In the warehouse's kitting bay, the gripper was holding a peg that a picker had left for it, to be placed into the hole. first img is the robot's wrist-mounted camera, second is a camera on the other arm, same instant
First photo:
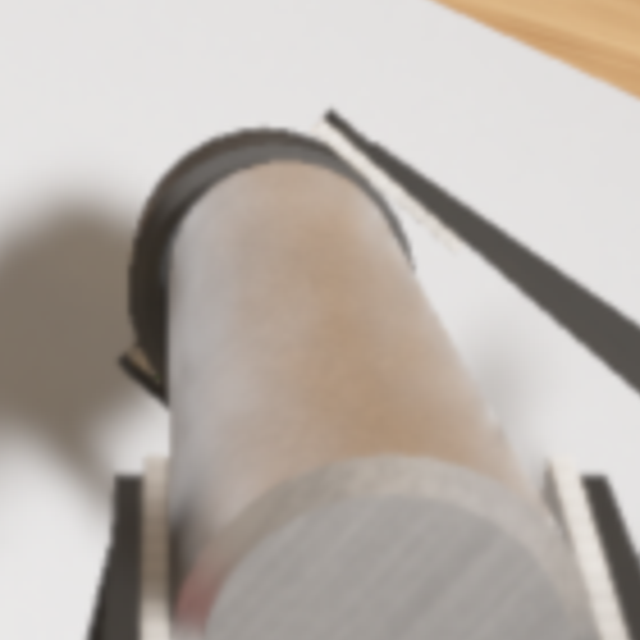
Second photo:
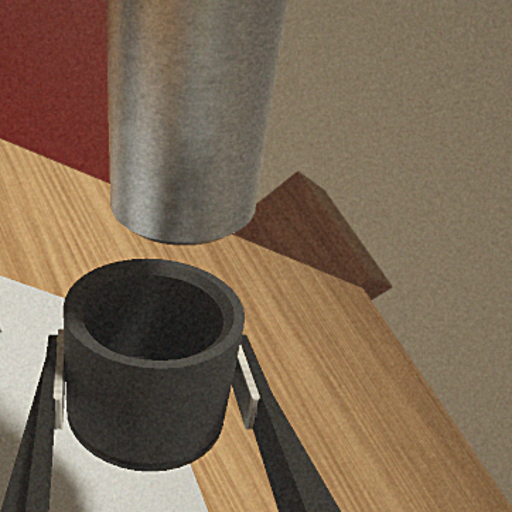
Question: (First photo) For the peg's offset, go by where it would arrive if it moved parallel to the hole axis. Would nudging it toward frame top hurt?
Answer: Yes
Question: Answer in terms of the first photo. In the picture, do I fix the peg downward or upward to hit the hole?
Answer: Fix it downward in the picture.
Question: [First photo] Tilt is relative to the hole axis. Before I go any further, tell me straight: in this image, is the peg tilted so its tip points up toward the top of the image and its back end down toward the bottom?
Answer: Yes
